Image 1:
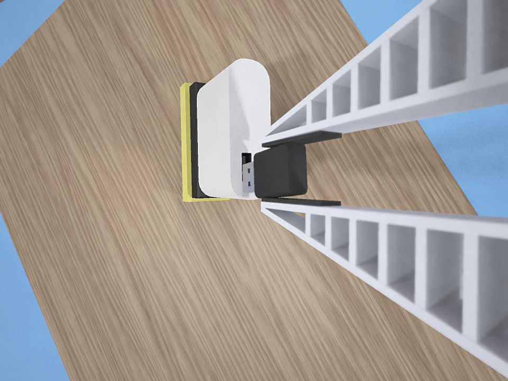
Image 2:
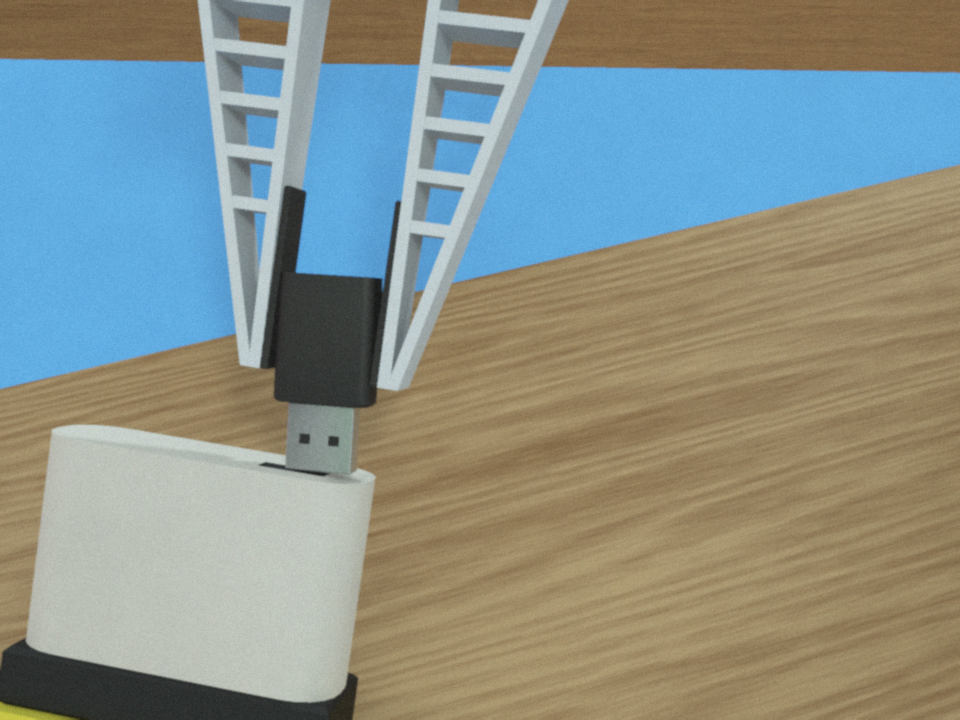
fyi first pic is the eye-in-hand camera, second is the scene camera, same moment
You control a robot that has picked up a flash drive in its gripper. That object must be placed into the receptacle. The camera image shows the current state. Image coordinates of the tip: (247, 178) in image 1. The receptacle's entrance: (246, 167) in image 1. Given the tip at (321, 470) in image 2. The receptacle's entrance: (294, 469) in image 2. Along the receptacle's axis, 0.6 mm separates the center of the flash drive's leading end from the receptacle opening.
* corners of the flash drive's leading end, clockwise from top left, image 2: (284, 469), (292, 465), (357, 471), (350, 475)
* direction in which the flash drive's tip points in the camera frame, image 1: [-0.49, 0.07, 0.87]
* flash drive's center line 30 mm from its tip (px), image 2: (330, 301)
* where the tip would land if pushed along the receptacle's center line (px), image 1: (246, 178)
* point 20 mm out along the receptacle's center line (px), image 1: (272, 164)
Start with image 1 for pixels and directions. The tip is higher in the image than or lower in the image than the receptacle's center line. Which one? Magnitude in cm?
lower, 0.5 cm
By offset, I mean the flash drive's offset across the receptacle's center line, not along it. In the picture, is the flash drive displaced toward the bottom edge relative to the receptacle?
Yes
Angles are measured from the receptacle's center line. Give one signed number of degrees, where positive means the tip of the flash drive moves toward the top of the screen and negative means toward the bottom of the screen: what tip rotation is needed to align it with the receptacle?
5
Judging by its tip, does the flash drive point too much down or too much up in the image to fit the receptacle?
down
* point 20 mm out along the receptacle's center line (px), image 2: (309, 358)
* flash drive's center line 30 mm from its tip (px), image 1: (289, 170)
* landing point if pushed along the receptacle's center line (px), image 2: (320, 473)
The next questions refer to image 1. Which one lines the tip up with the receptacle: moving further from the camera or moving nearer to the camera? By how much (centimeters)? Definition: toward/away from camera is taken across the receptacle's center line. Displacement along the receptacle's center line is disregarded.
further, 0.1 cm
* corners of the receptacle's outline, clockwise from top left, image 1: (241, 152), (251, 152), (252, 181), (242, 181)
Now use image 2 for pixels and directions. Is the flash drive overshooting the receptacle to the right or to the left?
right
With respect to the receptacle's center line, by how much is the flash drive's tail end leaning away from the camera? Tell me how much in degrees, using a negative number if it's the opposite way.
1
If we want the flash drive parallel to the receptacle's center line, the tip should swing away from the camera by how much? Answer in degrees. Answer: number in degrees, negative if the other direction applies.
1
